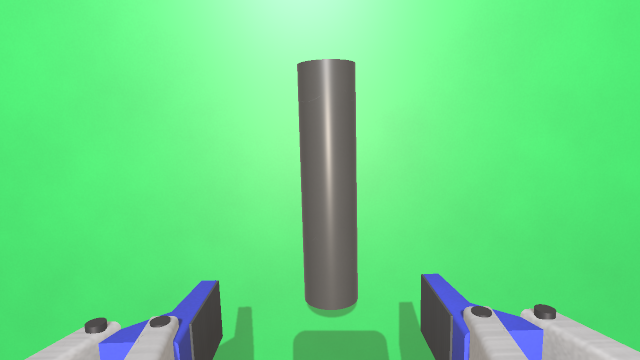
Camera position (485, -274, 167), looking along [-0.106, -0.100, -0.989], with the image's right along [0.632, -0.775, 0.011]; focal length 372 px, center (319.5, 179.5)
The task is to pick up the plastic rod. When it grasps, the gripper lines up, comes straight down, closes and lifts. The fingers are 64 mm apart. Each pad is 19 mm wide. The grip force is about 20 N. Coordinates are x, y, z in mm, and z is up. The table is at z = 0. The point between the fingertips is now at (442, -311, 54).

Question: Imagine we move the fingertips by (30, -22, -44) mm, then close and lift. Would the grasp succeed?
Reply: No
